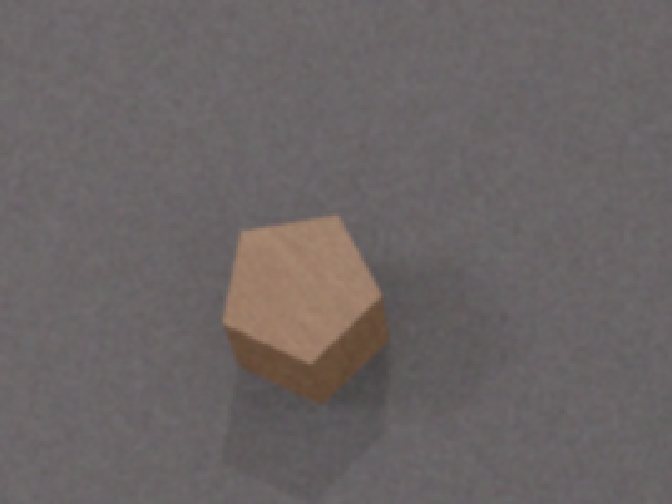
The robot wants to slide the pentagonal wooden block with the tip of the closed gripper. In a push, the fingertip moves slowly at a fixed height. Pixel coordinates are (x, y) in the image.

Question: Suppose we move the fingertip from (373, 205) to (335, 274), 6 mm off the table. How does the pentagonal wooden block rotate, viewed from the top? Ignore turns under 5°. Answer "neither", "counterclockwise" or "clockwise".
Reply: neither
